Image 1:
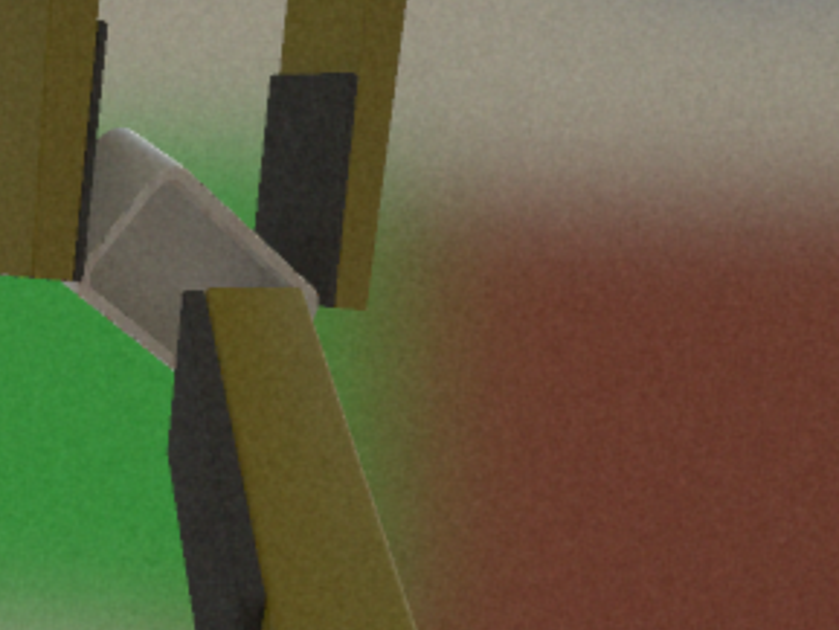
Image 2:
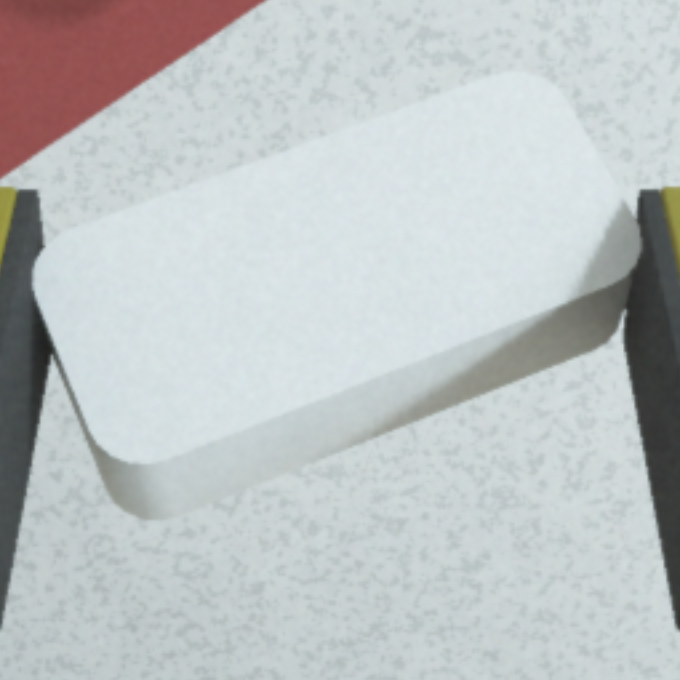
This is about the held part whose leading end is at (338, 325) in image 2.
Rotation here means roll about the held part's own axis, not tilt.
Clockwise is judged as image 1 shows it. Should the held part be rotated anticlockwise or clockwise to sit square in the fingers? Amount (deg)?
Anticlockwise, 23°
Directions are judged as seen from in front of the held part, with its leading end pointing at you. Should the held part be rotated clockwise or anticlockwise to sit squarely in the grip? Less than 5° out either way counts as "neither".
Anticlockwise
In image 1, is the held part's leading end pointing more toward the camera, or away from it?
Toward
